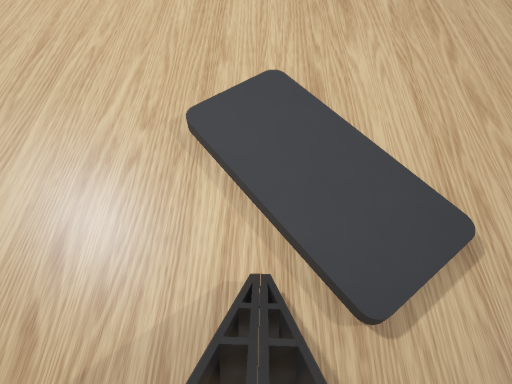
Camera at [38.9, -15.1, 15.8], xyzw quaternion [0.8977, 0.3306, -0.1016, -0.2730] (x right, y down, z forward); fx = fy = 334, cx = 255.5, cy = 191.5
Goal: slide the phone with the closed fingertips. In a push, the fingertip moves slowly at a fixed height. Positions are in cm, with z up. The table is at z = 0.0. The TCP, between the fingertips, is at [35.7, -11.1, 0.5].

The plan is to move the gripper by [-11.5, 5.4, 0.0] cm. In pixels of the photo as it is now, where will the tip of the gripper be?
[179, 111]

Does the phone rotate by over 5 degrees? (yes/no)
no
